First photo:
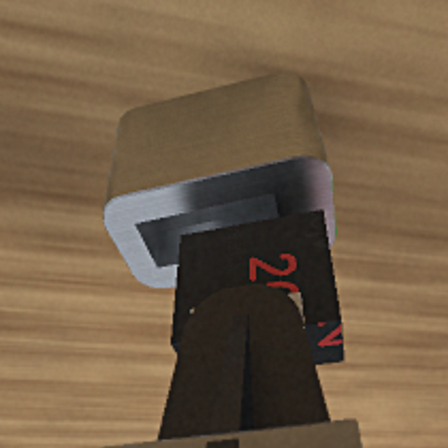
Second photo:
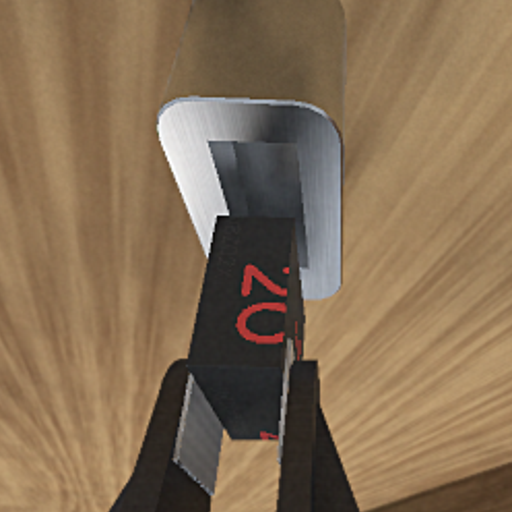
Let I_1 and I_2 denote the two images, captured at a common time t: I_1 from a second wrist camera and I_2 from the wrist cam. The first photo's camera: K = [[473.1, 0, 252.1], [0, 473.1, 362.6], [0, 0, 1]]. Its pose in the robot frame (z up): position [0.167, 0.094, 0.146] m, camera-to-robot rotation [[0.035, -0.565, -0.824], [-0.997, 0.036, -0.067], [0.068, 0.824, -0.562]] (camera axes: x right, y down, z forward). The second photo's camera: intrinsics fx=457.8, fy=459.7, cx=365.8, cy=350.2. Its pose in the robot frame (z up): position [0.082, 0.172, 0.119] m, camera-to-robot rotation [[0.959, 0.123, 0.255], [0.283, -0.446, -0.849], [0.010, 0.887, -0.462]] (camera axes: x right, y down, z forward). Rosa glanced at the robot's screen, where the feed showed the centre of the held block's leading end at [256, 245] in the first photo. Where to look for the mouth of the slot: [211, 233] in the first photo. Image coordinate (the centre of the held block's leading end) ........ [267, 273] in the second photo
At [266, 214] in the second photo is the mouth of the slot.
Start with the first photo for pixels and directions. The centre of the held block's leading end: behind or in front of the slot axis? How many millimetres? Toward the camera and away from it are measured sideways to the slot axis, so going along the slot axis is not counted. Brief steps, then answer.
The first photo: leading end at [256, 245], slot at [211, 233]
The second photo: leading end at [267, 273], slot at [266, 214]
Let g be the gap along the axis, d the offset away from the first photo's camera, and s the offset to the right in the first photo
s ≈ 11.4 mm
In the first photo it looks 3.0 mm out along the axis: 0.65 g + 0.76 d - 0.05 s = 3.0
In the second photo it looks 1.8 mm across the axis (right is positive): -1.0 d + 0.04 s = 1.8
Solving: g = 7.1 mm, d = -1.3 mm
So: 1.3 mm in front

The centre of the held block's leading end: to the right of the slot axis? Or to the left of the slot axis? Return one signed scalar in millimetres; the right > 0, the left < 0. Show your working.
Leading end at [256, 245], slot at [211, 233]
Gap along the axis ≈ 7.1 mm
Pushed straight in, it lands at [254, 226]
Its miss has a component of 43.2 px to the right
Scale that way ≈ 3.8 px/mm
Offset = 43.2 / 3.8 = 11.4 mm
So: 11.4

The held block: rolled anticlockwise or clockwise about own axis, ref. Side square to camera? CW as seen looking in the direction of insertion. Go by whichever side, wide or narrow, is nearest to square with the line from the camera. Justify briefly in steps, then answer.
Across its leading end, its midline runs from [189, 256] to [325, 233]
Square to the camera, that would run from [187, 248] to [325, 242]
So it's rolled about 9° anticlockwise
So: Anticlockwise

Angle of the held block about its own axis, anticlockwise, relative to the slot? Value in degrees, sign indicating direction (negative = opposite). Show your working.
Across its leading end, its midline runs from [189, 256] to [325, 233]
Matched to the slot, that would run from [189, 256] to [325, 233]
So it's rolled about 0°
So: 0

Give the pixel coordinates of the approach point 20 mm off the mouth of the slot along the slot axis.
[213, 289]

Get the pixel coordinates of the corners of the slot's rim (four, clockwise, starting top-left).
[134, 223], [273, 193], [283, 242], [157, 268]

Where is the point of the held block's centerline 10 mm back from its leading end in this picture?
[257, 273]

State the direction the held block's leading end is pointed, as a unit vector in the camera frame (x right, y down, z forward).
[-0.02, -0.83, 0.56]

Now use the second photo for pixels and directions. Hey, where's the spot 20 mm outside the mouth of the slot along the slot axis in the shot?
[257, 291]

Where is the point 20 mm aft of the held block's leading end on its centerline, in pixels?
[258, 349]

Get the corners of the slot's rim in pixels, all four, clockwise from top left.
[207, 140], [297, 143], [309, 268], [244, 266]

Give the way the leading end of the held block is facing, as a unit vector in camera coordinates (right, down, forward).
[-0.02, -0.87, 0.50]

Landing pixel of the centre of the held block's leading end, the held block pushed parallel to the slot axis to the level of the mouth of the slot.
[270, 249]
